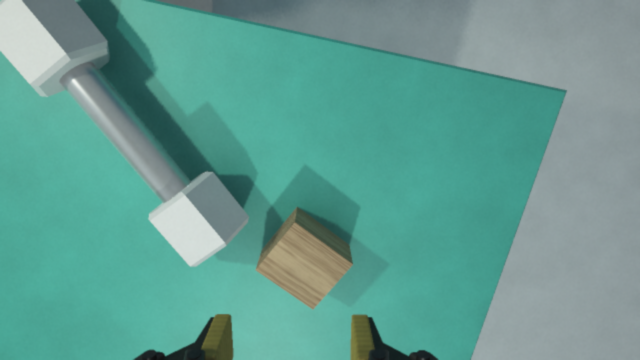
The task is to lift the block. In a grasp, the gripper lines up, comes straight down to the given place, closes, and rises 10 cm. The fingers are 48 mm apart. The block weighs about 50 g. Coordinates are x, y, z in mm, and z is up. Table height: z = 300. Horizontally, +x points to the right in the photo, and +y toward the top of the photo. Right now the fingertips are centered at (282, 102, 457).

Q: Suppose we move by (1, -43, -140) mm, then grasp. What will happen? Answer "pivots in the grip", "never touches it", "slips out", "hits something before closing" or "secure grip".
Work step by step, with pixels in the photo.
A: Open fingertips: (273, 268) and (336, 268)
Their height above the table: 16 mm
Way in: a finger hits the block at (345, 268).
Answer: hits something before closing

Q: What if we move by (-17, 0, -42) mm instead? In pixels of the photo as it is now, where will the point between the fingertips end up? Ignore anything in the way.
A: (262, 283)

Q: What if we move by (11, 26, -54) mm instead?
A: (318, 226)

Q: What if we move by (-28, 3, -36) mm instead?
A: (239, 284)
